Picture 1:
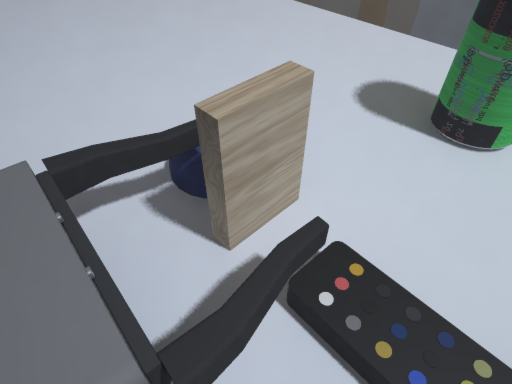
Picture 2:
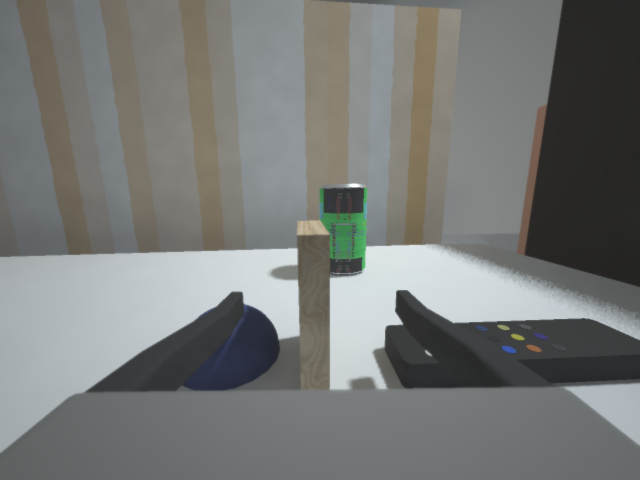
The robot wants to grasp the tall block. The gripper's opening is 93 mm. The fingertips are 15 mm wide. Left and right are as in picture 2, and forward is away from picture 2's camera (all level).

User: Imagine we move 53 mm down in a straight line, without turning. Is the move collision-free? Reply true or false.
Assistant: false
